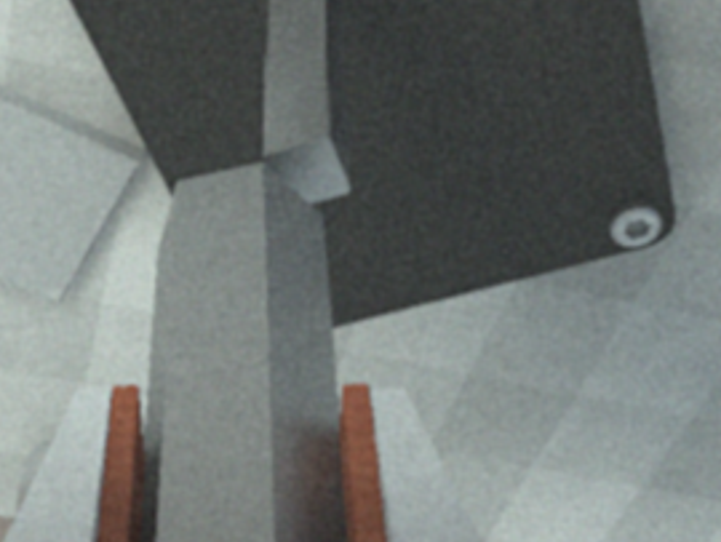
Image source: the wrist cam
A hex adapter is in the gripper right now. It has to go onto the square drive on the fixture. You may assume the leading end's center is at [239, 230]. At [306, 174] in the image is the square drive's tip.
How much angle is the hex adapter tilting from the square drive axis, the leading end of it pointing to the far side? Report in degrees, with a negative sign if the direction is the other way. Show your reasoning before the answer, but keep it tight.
If it were straight, the hex adapter would be seen about 38° from end-on
It's seen about 36° from end-on
Its tail end leans 38 - 36 = 2° to the near side, so its leading end points to the far side
Answer: +2
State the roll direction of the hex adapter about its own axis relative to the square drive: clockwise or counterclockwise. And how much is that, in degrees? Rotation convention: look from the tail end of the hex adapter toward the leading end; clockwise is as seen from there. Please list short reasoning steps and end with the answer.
Across its leading end, its midline runs from [162, 247] to [317, 214]
Matched to the square drive, that would run from [165, 254] to [314, 206]
So it's rolled about 7° clockwise
Answer: clockwise, 7 degrees
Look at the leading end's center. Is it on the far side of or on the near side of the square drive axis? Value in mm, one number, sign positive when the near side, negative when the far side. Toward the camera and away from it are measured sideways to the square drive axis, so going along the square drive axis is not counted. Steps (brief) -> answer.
Leading end at [239, 230], square drive at [306, 174]
Gap along the axis ≈ 6.5 mm
Pushed straight on, it lands at [241, 186]
Its miss has a component of 12.6 px to the far side
Scale that way ≈ 9.11 px/mm
Offset = 12.6 / 9.11 = 1.4 mm
Answer: -1.4
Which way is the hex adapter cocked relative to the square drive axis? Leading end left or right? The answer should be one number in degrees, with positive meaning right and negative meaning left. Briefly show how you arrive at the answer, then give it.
Leading end at [239, 230]
30 mm back along its center line: [240, 485]
If it were straight, that would be at [224, 497]
The difference has a component of 15.6 px right
At about 14.22 px/mm, that's 15.6 / 14.22 = 1.1 mm
Its tail end leans asin(1.1 / 30) = 2° that way, so its leading end points left
Answer: -2
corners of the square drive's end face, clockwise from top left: [261, 157], [329, 136], [351, 191], [285, 211]
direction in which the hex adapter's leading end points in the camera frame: [0.00, -0.70, 0.72]
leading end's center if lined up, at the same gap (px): [306, 219]
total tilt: 3 degrees
